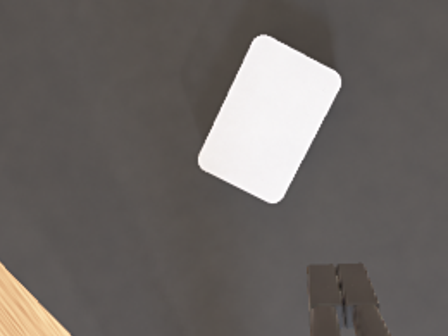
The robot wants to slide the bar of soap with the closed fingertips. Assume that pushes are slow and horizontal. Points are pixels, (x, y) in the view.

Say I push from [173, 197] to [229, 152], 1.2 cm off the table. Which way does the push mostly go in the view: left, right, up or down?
right

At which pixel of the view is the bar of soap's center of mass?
[269, 120]

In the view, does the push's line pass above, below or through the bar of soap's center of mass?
Through it

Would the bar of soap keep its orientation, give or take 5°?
Yes.
